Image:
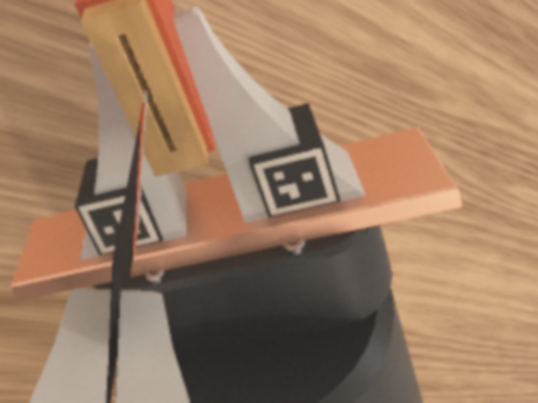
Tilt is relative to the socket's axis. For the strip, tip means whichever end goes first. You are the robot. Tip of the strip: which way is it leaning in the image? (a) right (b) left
a
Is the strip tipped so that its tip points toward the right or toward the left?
Its tip points toward the right.
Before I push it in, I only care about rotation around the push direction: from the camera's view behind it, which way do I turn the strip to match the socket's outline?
Counterclockwise
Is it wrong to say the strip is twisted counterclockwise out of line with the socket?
Yes
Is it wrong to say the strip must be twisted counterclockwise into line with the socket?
No
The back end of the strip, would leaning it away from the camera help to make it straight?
Yes
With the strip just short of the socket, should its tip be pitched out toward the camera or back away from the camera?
Out toward the camera
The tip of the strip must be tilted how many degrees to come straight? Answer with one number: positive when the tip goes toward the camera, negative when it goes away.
+7°
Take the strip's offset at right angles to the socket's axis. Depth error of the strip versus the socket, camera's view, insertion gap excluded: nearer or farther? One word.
farther
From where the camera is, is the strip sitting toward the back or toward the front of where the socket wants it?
back
